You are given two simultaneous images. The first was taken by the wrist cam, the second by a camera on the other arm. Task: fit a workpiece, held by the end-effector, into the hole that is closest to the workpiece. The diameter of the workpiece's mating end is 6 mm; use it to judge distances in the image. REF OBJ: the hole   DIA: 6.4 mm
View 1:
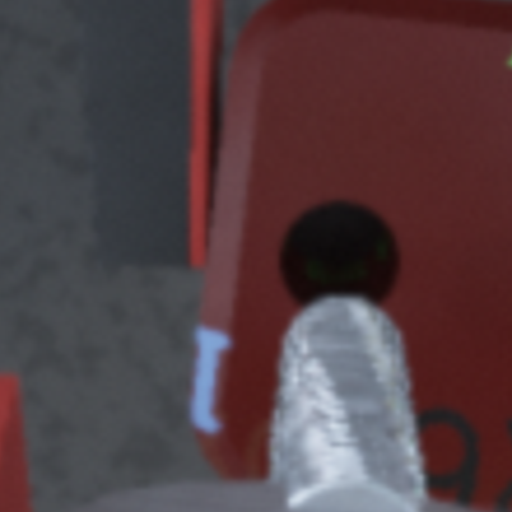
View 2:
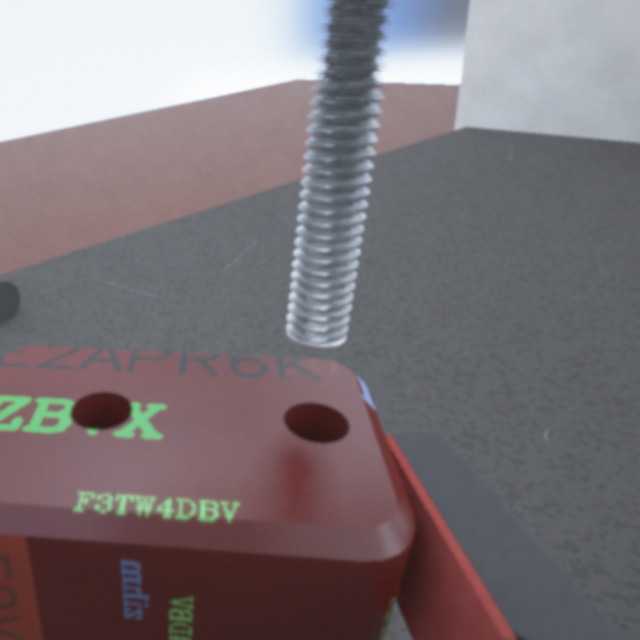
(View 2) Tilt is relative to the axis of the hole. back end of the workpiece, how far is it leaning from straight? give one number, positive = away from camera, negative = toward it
+3°
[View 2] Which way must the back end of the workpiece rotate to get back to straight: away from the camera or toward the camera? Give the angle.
Toward the camera, 3°
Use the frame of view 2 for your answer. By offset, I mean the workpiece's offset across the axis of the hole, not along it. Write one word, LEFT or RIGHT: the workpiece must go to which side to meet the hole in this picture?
RIGHT
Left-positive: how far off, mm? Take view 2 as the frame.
1.2 mm
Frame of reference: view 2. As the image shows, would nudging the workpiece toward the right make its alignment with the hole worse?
No
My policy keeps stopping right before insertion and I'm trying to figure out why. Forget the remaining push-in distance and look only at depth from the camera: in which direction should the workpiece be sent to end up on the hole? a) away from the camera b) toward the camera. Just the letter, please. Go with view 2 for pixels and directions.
b
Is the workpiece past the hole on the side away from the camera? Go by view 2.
Yes
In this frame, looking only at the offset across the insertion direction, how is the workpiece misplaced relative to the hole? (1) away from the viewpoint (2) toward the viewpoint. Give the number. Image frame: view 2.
1
